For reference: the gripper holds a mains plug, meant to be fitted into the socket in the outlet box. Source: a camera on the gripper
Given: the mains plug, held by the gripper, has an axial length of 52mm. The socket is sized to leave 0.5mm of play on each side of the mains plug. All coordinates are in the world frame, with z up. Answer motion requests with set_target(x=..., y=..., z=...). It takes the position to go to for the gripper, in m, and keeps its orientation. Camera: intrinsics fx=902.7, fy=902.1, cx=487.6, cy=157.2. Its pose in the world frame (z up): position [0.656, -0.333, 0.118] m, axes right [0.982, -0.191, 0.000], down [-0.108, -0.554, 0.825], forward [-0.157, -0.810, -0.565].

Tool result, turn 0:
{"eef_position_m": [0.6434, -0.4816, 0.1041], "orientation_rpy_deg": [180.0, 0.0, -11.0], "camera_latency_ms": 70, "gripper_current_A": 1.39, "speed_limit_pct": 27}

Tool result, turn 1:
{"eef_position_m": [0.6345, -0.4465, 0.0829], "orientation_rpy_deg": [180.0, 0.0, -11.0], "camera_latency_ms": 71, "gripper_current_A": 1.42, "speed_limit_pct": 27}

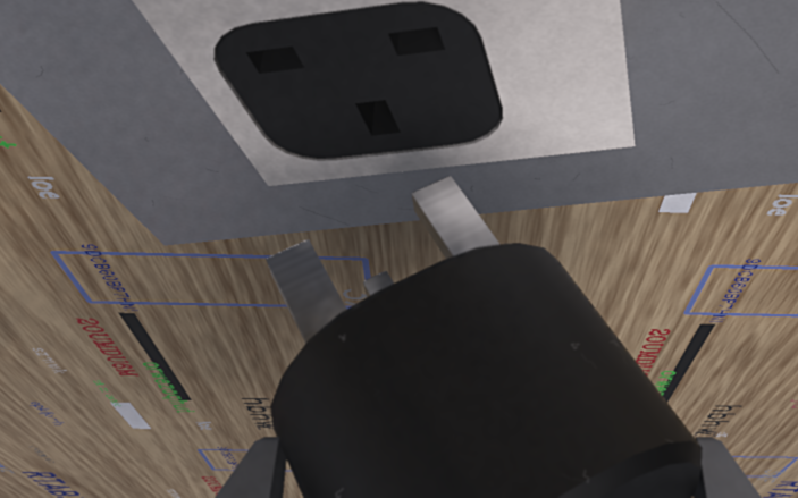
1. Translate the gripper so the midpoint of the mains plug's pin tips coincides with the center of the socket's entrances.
set_target(x=0.6343, y=-0.4376, z=0.0573)
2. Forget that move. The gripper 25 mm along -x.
set_target(x=0.6095, y=-0.4465, z=0.0829)
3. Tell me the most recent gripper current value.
1.42 A
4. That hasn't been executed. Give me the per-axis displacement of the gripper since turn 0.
[-0.0089, 0.0351, -0.0212]
